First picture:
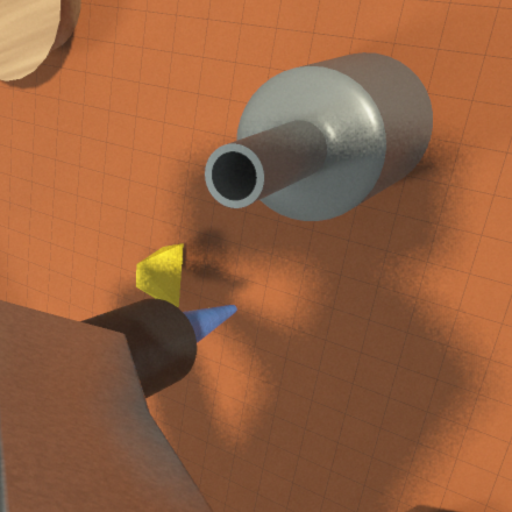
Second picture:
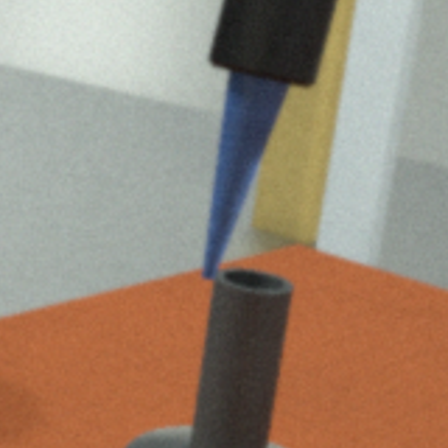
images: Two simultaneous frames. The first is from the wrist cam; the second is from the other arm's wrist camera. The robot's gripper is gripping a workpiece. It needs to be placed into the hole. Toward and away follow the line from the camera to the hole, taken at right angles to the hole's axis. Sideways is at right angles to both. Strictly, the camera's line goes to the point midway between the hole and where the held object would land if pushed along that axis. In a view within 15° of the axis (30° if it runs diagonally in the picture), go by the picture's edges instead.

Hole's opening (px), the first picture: (233,176)
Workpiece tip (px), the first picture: (232,308)
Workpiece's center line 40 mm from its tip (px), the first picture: (144,347)
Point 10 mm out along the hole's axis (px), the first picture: (211,185)
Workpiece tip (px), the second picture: (207,278)
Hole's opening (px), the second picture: (253,280)
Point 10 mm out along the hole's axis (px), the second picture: (261,229)
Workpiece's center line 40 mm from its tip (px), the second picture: (268,42)
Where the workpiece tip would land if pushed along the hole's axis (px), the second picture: (201,320)
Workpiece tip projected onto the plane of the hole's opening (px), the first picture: (247,299)
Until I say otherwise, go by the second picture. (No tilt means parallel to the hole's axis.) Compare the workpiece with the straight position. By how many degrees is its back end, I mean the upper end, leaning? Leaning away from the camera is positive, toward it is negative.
+6°
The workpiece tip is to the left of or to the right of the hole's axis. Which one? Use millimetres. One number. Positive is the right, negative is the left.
-7.9
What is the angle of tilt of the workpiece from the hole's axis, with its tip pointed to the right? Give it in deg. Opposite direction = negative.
-6
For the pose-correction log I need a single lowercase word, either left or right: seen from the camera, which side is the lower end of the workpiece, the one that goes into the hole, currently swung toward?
left
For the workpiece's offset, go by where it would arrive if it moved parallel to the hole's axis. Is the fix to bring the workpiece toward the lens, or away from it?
Away from the lens, 28.3 mm.
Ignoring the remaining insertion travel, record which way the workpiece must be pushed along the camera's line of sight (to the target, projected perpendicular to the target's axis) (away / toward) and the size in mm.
Away, 28.3 mm
